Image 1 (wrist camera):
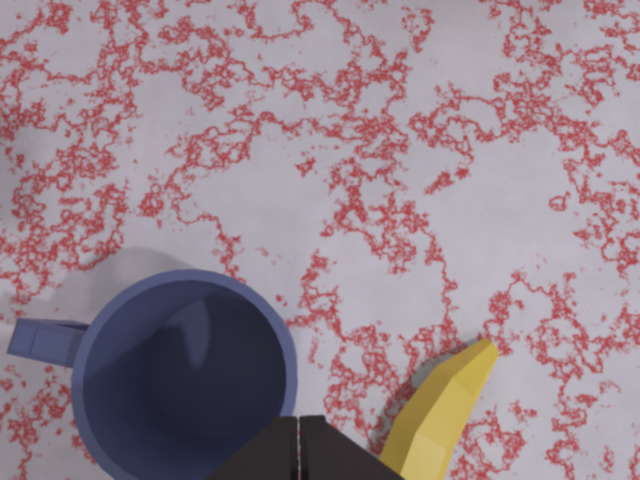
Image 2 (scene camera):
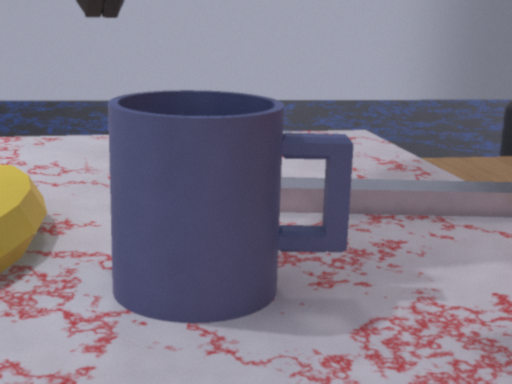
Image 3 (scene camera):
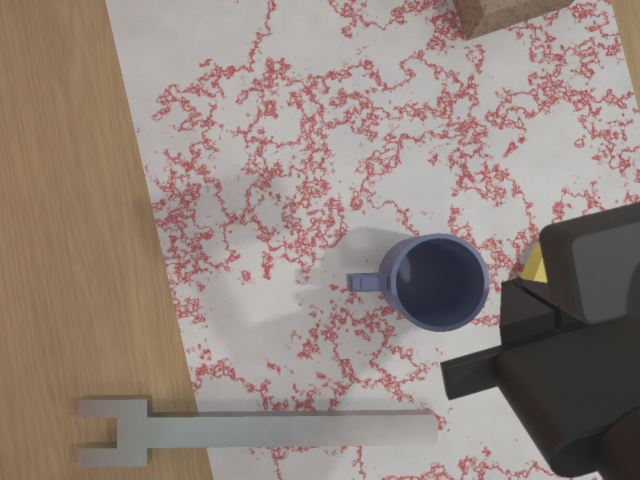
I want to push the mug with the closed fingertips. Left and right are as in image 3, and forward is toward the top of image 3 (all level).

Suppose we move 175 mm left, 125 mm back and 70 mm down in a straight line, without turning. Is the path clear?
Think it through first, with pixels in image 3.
Path of the gripper's tip: (511, 291) to (246, 451)
Height above the table: 113 mm to 43 mm
Nothing is in the way.
Answer: Yes
